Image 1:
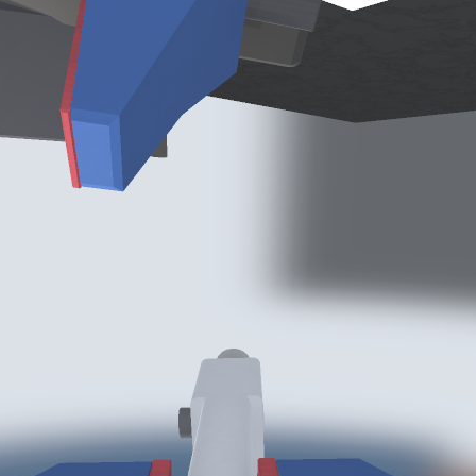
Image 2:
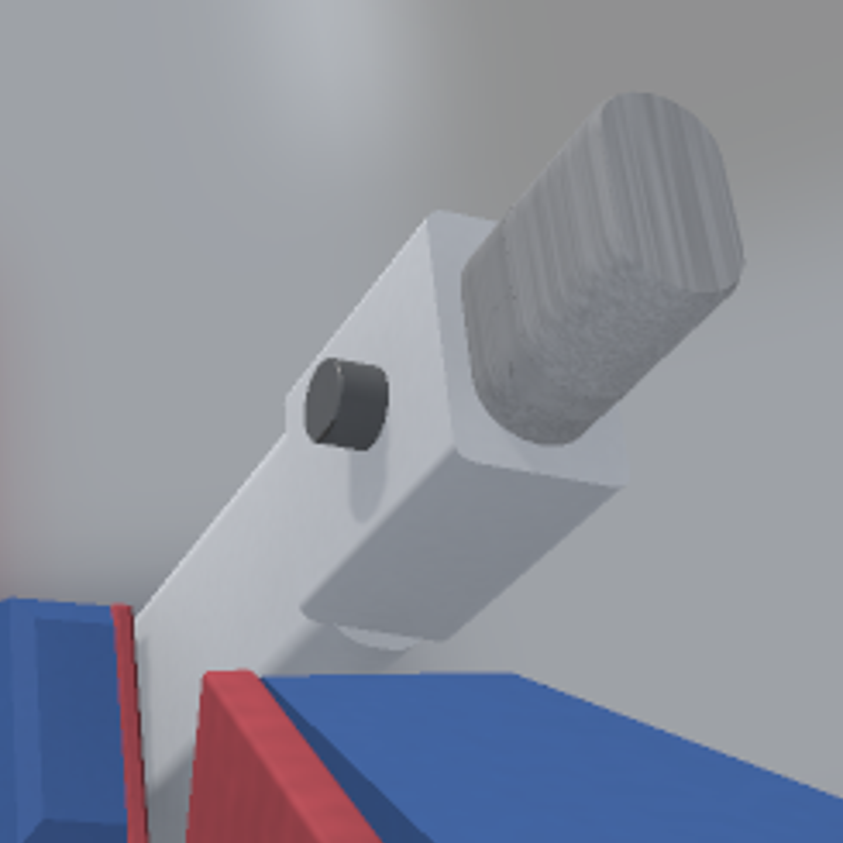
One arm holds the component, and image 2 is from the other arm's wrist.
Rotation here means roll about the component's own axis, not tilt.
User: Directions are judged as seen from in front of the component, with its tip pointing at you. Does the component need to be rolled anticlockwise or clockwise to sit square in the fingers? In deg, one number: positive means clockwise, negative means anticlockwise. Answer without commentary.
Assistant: -3
